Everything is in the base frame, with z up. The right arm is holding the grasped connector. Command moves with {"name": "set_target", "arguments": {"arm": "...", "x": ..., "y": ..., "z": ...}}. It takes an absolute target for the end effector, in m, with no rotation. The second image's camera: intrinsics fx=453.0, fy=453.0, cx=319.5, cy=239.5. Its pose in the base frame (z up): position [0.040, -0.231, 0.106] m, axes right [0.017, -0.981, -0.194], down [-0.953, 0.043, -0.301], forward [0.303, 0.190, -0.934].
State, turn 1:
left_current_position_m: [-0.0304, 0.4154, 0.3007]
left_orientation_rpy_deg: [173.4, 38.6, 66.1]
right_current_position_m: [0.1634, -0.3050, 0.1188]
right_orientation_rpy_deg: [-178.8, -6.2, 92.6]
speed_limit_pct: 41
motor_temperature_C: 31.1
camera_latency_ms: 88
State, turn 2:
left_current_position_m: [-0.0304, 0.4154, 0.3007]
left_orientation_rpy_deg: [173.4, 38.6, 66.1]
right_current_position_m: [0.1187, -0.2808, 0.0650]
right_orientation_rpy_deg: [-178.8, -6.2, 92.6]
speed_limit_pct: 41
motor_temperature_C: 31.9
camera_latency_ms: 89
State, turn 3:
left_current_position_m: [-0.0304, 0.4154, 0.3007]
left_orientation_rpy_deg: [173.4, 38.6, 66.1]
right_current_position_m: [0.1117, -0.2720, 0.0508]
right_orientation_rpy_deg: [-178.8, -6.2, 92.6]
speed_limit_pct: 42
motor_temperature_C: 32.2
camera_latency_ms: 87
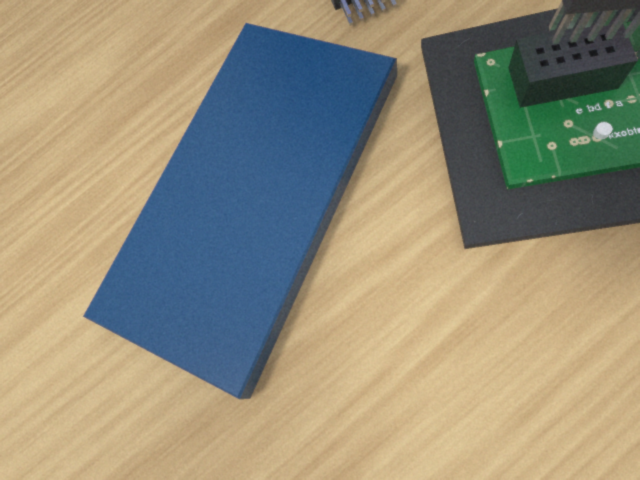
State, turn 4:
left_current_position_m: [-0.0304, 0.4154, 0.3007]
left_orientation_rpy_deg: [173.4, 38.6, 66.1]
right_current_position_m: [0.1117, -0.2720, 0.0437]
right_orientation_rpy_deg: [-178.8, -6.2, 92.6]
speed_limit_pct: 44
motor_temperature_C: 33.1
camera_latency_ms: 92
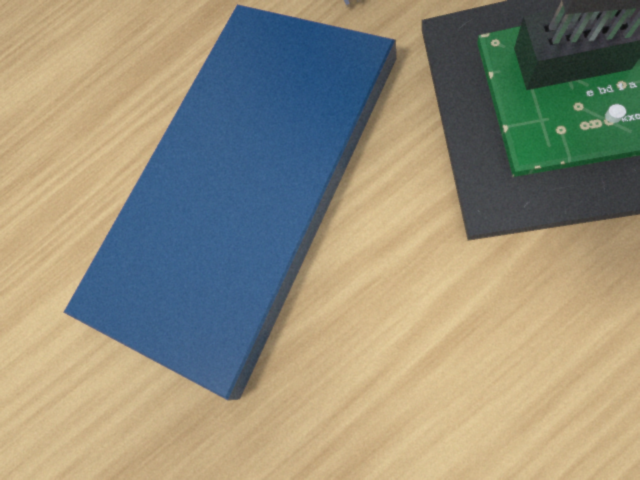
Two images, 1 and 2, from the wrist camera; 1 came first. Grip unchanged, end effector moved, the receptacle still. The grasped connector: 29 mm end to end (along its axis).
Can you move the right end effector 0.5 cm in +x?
{"name": "set_target", "arguments": {"arm": "right", "x": 0.1167, "y": -0.2720, "z": 0.0437}}

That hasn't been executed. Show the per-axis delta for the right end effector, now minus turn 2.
[-0.0070, 0.0088, -0.0213]

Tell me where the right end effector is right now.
[0.1117, -0.2720, 0.0437]

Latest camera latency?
92 ms
